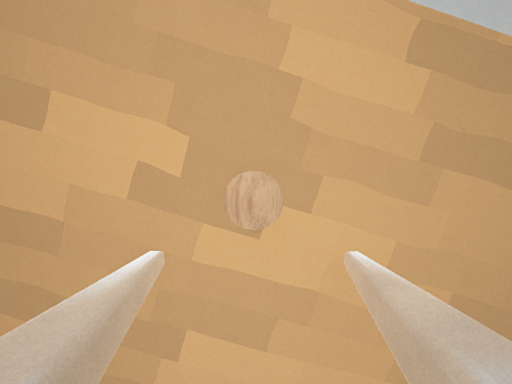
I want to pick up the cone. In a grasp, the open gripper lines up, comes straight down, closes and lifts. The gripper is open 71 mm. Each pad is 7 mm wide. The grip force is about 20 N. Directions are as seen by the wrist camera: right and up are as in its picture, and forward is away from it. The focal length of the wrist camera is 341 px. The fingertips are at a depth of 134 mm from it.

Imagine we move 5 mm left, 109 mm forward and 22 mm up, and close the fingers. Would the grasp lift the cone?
No

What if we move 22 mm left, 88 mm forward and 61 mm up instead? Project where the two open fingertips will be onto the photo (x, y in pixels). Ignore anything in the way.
[167, 138] and [276, 139]

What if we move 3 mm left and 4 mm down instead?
[156, 267] and [336, 268]

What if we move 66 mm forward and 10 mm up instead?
[194, 218] and [315, 219]
